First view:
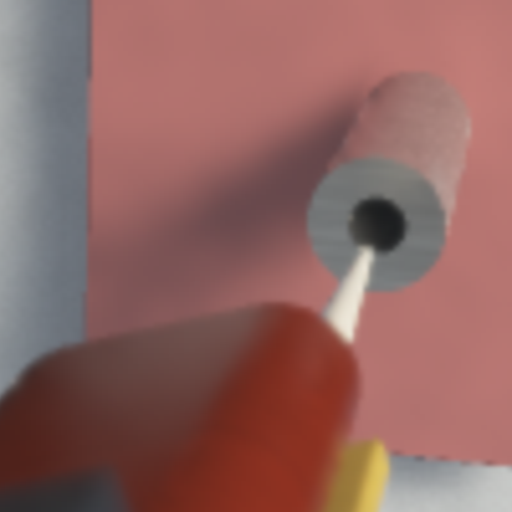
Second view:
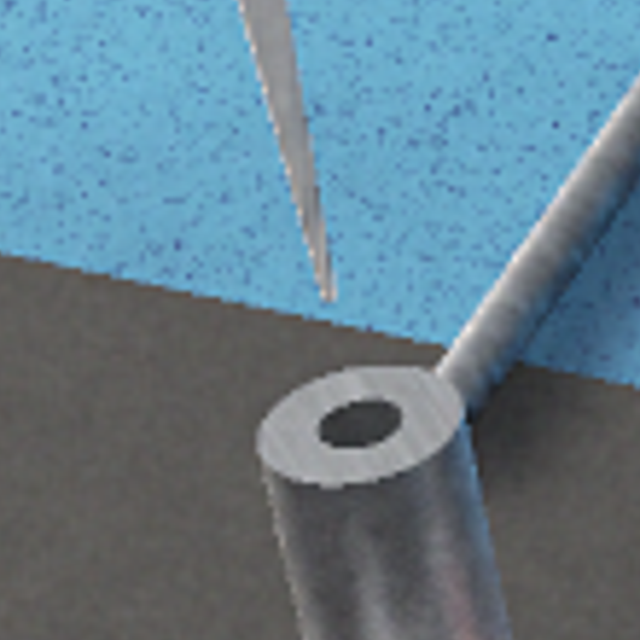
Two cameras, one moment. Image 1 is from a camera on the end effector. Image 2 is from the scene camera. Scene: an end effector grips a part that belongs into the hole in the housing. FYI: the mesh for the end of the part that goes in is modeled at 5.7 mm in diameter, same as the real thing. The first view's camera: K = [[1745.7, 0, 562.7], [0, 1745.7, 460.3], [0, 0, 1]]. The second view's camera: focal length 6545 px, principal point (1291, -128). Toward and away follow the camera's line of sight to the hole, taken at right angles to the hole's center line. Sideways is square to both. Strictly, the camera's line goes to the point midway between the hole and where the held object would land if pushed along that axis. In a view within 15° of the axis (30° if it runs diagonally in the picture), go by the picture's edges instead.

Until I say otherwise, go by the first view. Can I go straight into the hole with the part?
Yes. It's lined up and straight, so guide it straight in.
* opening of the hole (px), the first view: (377, 225)
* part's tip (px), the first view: (366, 252)
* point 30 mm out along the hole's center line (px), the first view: (346, 305)
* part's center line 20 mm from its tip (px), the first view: (343, 307)
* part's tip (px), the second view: (329, 297)
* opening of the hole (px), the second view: (360, 424)
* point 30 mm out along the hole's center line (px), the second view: (284, 85)
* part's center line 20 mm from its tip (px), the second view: (278, 70)
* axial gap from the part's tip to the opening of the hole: 11.5 mm
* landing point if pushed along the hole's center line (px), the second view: (358, 424)
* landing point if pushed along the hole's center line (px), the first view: (377, 224)
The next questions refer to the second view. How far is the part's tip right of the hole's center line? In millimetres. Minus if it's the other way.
-0.1
